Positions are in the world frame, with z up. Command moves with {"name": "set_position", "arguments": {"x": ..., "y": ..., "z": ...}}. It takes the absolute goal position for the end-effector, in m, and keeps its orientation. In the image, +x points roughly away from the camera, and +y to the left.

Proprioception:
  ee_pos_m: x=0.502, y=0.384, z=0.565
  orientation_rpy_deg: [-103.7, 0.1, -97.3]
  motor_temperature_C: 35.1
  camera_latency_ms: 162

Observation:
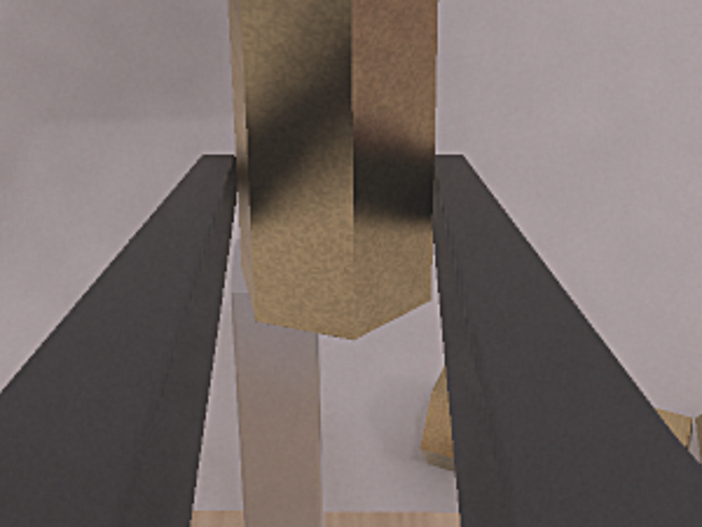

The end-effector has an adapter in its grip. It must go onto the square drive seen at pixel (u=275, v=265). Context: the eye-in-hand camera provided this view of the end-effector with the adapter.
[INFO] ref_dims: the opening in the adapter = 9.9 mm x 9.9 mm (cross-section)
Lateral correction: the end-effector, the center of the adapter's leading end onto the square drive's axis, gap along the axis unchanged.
{"name": "set_position", "arguments": {"x": 0.517, "y": 0.389, "z": 0.565}}
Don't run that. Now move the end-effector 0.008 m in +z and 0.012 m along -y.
{"name": "set_position", "arguments": {"x": 0.502, "y": 0.372, "z": 0.573}}
